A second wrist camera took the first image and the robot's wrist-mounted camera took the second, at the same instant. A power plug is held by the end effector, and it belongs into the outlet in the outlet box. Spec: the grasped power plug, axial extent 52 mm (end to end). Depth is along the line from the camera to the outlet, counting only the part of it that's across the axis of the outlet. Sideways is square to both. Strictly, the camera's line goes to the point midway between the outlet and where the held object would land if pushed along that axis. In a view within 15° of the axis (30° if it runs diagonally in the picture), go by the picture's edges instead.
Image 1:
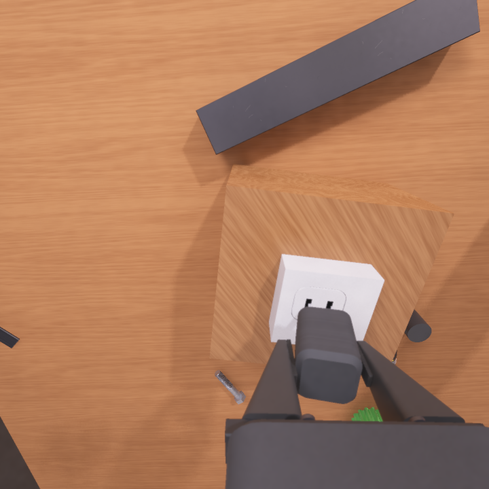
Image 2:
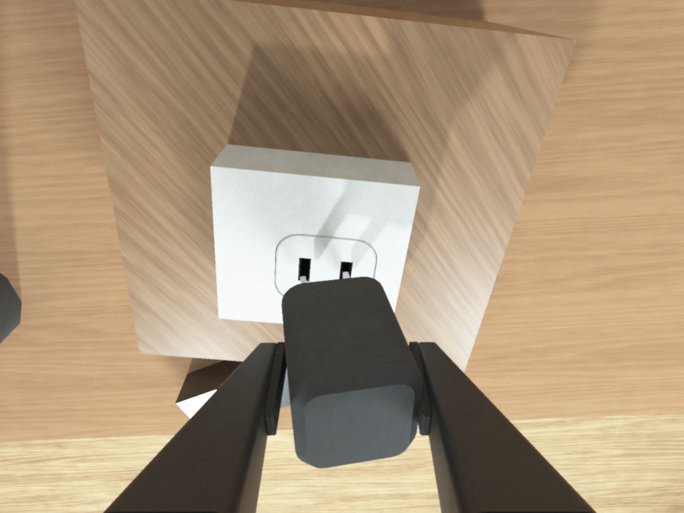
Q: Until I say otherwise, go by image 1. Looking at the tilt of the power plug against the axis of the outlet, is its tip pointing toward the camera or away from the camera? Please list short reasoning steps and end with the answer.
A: Tip at (320, 309)
50 mm back along its center line: (326, 377)
If it were straight, that would be at (347, 380)
The difference has a component of 6.9 px toward the camera
At about 1.75 px/mm, that's 6.9 / 1.75 = 3.9 mm
Its tail end leans asin(3.9 / 50) = 4° that way, so its tip points away from the camera
Answer: away
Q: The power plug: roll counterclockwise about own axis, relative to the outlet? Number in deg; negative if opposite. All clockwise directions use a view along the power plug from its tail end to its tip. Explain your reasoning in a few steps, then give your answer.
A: Across its tip, its midline runs from (307, 308) to (333, 310)
Matched to the outlet, that would run from (308, 306) to (332, 312)
So it's rolled about 6° counterclockwise
Answer: +6
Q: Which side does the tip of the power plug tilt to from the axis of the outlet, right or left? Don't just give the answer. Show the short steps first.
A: Tip at (320, 309)
50 mm back along its center line: (326, 377)
If it were straight, that would be at (347, 380)
The difference has a component of 19.0 px left
At about 2.4 px/mm, that's 19.0 / 2.4 = 7.9 mm
Its tail end leans asin(7.9 / 50) = 9° that way, so its tip points right
Answer: right
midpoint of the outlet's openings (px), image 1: (318, 305)
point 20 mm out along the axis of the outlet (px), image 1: (326, 328)
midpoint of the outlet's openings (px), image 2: (325, 271)
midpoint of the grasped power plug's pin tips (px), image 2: (324, 282)
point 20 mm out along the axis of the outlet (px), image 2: (322, 312)
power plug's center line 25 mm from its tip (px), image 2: (338, 338)
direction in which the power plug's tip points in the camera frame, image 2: [-0.17, -0.52, 0.84]
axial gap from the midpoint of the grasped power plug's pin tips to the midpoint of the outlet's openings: 4.6 mm
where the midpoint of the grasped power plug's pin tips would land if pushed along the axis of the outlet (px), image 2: (325, 273)
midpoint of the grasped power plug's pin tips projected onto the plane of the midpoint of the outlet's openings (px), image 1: (318, 304)
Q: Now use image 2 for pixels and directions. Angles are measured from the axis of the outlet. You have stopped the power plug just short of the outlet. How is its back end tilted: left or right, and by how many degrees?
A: Right, 10°
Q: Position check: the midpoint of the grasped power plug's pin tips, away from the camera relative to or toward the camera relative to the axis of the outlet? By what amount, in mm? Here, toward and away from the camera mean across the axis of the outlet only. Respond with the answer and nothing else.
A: 0.8 mm away
